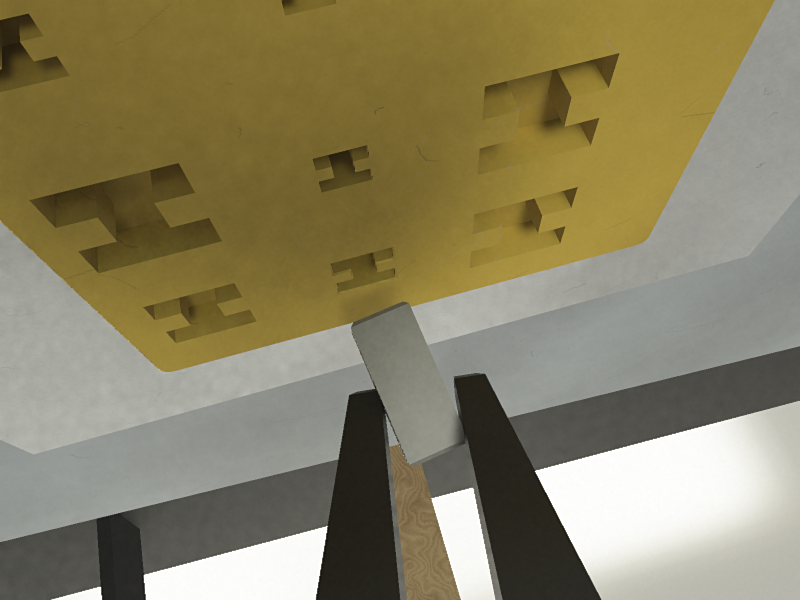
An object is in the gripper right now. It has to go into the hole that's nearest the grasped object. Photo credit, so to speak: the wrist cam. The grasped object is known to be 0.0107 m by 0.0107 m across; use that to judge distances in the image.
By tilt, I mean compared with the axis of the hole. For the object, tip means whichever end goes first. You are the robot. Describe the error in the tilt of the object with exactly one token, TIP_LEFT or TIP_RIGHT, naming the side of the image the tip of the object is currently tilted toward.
TIP_LEFT

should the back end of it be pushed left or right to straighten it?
left

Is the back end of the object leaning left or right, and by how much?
Right, 7°

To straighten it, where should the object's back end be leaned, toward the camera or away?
It should be leaned toward the camera.
